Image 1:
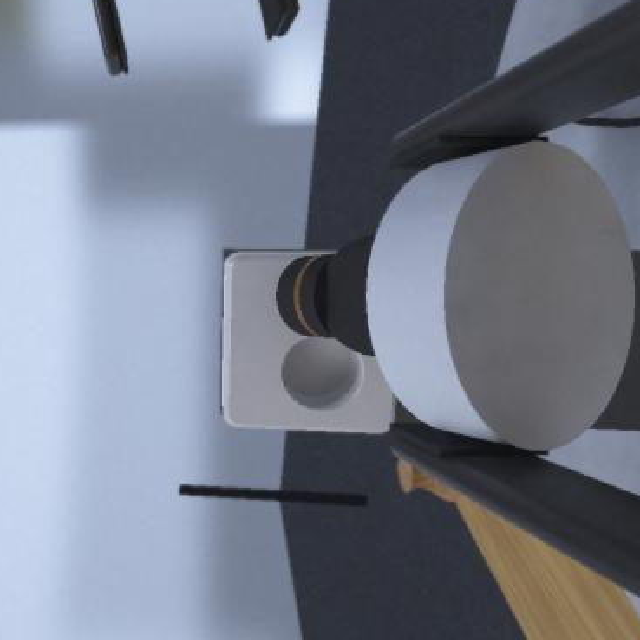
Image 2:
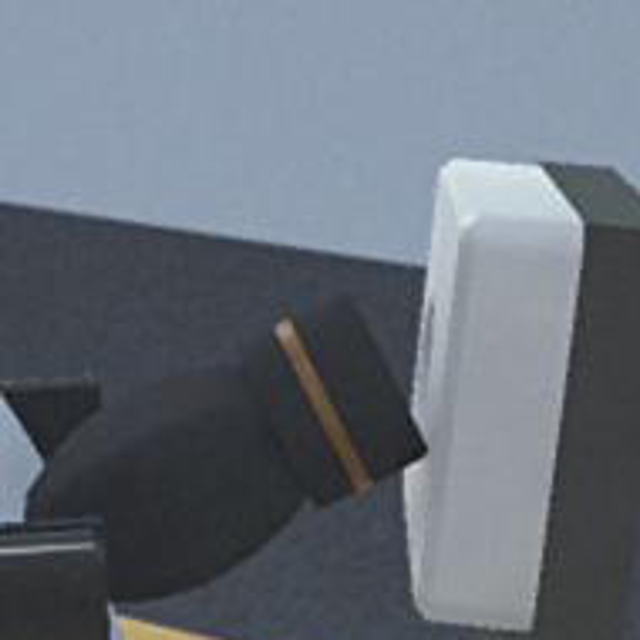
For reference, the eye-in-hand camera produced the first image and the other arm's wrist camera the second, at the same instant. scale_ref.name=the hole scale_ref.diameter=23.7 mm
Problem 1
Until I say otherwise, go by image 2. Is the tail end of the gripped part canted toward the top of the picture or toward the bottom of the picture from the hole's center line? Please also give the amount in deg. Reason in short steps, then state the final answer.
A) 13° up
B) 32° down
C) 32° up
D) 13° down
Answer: Tip at (388, 372)
30 mm back along its center line: (176, 478)
If it were straight, that would be at (152, 348)
The difference has a component of 126.9 px toward the bottom of the picture
At about 7.86 px/mm, that's 126.9 / 7.86 = 16.1 mm
Its tail end leans asin(16.1 / 30) = 32° that way, so its tip points toward the top of the picture
Answer: B
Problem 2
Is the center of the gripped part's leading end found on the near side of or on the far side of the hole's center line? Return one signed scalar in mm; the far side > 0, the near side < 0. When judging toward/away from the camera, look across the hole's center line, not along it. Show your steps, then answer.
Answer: Image 2: tip at (388, 372), hole at (423, 381)
Image 1: tip at (306, 296), hole at (322, 372)
Let g be the gap along the axis, d the offset away from image 2's camera, and s the offset downward in image 2
s ≈ -0.7 mm
In image 2 it looks 4.4 mm out along the axis: 1.0 g + 0.07 d = 4.4
In image 1 it looks -20.1 mm out along the axis: 0.33 g + 0.86 d + 0.38 s = -20.1
Solving: g = 6.2 mm, d = -25.4 mm
Answer: -25.4
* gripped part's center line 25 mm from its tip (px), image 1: (376, 296)
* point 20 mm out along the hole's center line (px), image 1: (338, 392)
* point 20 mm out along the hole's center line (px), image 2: (280, 366)
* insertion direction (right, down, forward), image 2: [0.99, 0.10, -0.10]
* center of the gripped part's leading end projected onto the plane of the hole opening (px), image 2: (436, 377)
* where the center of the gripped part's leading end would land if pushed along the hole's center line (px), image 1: (302, 293)
